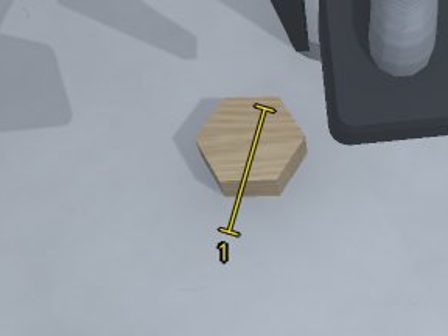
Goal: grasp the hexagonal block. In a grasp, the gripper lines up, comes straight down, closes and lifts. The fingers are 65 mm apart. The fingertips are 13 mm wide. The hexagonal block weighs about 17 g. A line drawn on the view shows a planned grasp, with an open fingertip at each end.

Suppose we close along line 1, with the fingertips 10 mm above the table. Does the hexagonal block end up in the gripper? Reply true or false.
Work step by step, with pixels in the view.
Open fingertips: (229, 231) and (264, 108)
Way in: a finger hits the hexagonal block at (250, 98).
Answer: false
